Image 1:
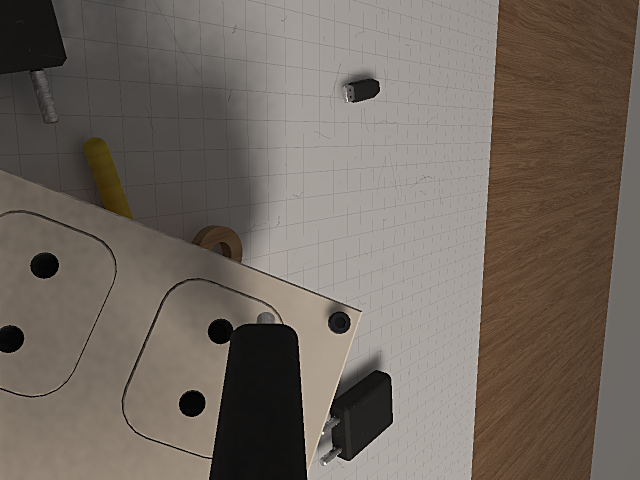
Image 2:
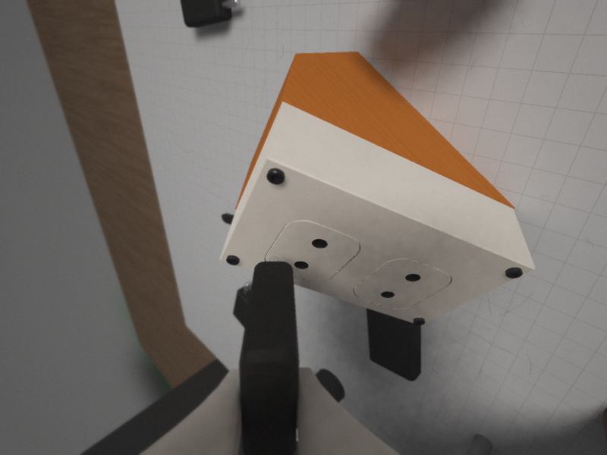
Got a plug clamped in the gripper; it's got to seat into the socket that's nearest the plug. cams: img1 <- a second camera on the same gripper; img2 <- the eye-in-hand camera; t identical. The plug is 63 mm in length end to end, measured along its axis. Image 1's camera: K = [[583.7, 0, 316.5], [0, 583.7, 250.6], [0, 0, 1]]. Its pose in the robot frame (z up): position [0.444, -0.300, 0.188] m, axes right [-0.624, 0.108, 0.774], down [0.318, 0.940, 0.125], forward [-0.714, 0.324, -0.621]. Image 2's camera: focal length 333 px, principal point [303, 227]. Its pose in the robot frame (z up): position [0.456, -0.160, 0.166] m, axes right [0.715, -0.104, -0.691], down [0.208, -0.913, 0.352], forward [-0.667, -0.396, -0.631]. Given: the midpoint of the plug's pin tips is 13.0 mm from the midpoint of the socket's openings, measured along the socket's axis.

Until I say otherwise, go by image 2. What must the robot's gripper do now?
Swing the plug's back end 6.2° to the left and 31.0° away from the viewer, pivoting on its tip. Roll it 22.6° clockwise, as seen from its back end. Move the plug 13.0 mm to the right and 3.7 mm toward the viewer. Then guide it straight in.
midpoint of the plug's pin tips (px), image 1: [265, 355]
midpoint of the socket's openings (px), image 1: [206, 366]
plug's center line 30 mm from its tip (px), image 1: [262, 437]
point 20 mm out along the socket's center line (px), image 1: [210, 369]
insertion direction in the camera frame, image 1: [-0.23, 0.16, 0.96]
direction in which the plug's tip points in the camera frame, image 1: [-0.06, -0.36, 0.93]
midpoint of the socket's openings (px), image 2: [310, 254]
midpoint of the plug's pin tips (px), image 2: [274, 280]
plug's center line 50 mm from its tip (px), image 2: [270, 373]
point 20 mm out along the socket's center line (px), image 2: [304, 296]
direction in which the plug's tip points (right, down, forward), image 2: [-0.06, -0.36, 0.93]
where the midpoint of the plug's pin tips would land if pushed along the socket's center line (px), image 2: [279, 254]
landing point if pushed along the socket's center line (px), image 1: [258, 354]
